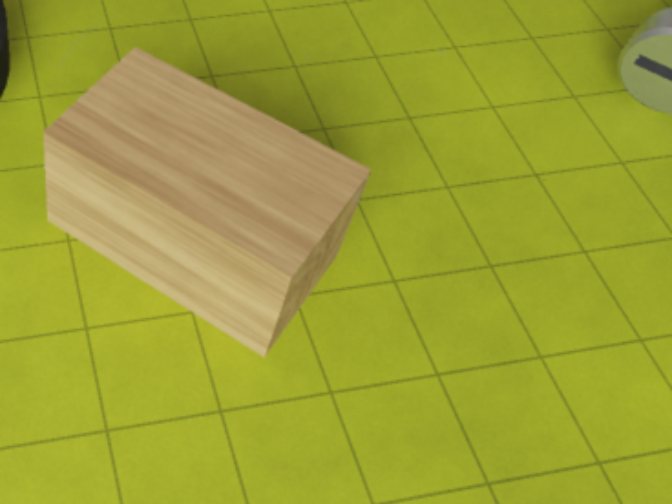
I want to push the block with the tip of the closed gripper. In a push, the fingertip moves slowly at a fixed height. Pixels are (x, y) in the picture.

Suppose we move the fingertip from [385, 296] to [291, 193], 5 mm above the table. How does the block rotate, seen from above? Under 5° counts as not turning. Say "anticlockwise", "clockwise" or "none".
anticlockwise
